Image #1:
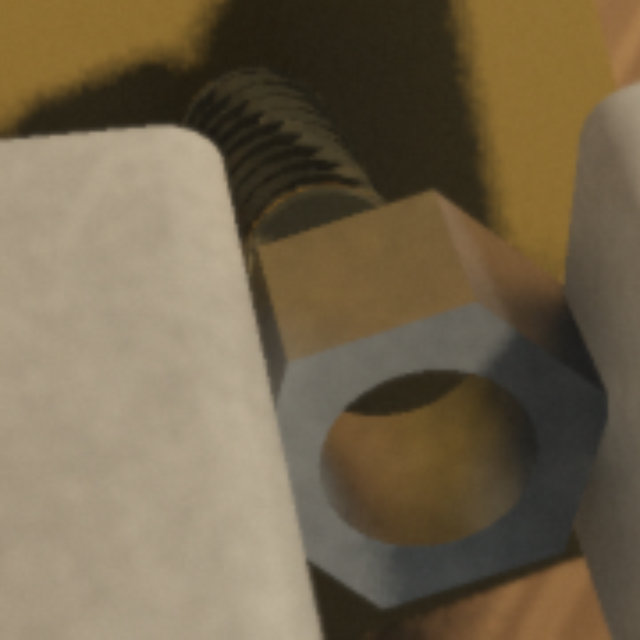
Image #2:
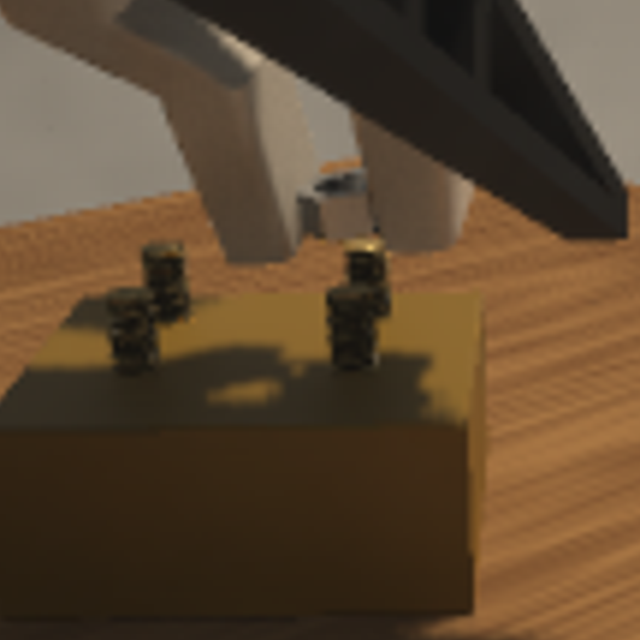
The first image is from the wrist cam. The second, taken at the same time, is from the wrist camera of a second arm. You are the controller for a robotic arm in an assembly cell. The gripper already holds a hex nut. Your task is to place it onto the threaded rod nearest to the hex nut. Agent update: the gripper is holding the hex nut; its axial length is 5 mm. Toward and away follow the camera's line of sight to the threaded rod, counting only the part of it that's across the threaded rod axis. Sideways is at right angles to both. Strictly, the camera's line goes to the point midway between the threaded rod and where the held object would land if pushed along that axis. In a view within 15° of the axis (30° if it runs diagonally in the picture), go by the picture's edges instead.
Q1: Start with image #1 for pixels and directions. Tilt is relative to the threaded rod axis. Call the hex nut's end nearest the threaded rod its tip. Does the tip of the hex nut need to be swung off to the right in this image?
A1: No.
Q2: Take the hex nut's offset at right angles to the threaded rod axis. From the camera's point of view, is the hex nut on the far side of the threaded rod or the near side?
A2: The near side
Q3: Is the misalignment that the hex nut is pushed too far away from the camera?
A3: No
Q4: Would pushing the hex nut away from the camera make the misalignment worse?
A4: No
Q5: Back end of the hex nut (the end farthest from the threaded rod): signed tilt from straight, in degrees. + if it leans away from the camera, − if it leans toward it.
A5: 5°
